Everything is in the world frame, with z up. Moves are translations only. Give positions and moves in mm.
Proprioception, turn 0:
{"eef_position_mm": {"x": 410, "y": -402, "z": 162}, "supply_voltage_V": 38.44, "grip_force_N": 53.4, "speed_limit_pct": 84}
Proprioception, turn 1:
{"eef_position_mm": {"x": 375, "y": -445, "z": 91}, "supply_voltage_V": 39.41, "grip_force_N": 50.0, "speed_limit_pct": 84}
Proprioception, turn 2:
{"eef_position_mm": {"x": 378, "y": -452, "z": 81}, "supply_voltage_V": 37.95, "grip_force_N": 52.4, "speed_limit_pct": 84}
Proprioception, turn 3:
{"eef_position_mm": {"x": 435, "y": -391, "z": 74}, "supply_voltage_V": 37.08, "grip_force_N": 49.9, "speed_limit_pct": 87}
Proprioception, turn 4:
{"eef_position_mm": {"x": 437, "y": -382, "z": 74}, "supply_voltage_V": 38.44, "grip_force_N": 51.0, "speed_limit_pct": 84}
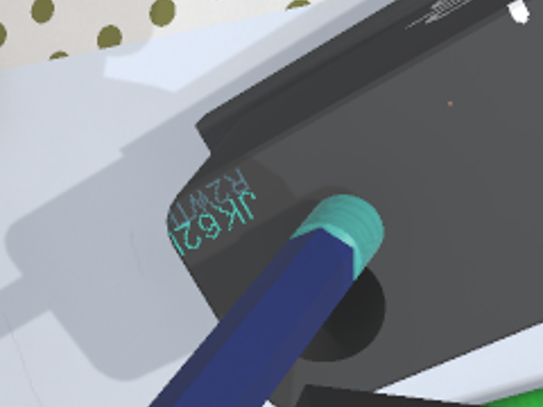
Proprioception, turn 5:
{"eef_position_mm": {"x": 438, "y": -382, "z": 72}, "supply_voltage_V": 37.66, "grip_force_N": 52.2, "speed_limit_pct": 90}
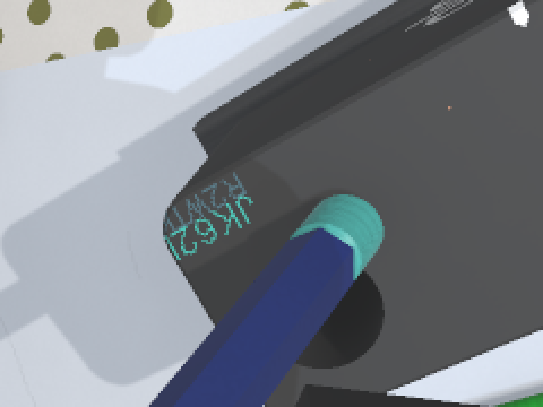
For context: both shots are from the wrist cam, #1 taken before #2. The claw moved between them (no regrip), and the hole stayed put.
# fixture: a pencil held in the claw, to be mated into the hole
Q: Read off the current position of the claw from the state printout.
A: {"x": 438, "y": -382, "z": 72}

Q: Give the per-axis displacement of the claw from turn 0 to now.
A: {"x": 28, "y": 20, "z": -90}
